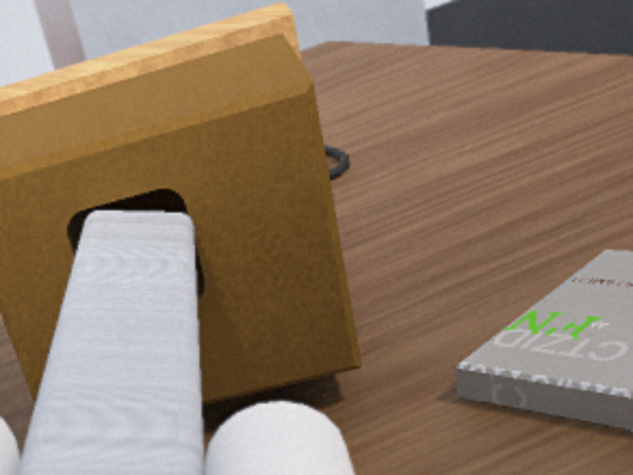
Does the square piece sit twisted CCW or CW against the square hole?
It sits twisted 17° CW.

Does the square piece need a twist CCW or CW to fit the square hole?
It needs a 17° twist CCW.

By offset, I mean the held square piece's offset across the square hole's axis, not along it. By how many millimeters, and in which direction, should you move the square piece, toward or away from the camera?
1 mm toward the camera

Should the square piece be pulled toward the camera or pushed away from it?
pulled
